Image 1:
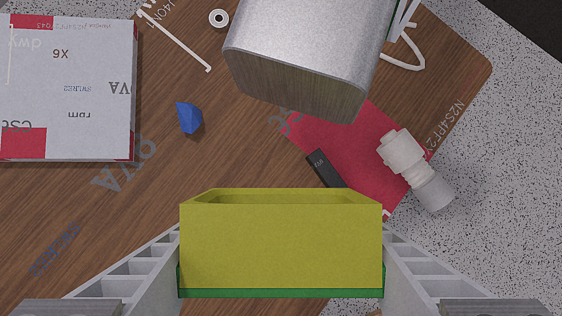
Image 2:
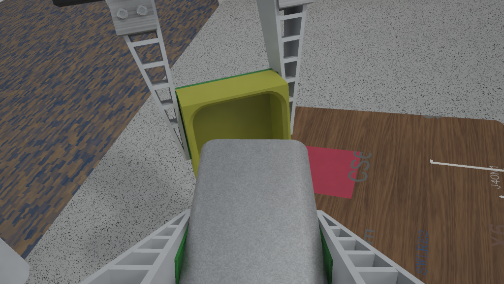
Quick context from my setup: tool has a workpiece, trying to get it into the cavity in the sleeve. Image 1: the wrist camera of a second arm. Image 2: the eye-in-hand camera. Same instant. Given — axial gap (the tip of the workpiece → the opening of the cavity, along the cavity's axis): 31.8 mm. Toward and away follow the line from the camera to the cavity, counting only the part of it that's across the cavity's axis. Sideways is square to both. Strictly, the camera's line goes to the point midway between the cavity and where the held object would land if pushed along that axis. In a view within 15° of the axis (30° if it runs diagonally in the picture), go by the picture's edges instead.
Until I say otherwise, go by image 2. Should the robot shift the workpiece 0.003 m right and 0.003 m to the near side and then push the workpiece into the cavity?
No. That move goes the wrong way. Swing the workpiece's tail end 20° right and 3° to the near side, pivoting on its tip. Twist it 4° counterclockwise, as seen from its tail end. Move the workpiece 0.003 m right and 0.003 m to the far side. Then guide it straight in.
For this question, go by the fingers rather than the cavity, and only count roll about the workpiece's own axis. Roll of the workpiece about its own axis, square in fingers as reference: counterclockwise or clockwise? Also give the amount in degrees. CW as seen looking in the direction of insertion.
0°
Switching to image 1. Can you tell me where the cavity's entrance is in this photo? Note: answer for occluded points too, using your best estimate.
(280, 194)
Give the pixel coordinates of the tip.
(293, 92)
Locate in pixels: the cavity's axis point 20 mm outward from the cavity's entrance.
(280, 130)
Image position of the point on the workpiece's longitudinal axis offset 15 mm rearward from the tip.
(308, 48)
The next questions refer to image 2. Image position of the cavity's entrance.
(242, 142)
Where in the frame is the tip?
(254, 176)
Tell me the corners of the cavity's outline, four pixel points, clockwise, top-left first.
(190, 112), (282, 91), (286, 167), (205, 188)
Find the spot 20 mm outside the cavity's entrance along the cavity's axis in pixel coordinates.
(254, 163)
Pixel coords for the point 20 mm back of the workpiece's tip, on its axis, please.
(253, 214)
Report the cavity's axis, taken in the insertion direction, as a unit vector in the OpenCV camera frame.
[-0.30, -0.48, 0.82]
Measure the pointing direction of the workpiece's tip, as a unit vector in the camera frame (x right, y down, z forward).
[0.01, -0.65, 0.76]
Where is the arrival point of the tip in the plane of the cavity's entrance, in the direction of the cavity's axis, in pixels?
(234, 140)
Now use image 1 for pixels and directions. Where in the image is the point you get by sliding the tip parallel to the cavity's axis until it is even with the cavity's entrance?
(293, 195)
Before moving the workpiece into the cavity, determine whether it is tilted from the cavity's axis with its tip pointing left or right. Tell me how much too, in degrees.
18° left
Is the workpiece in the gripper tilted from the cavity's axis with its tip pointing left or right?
Left
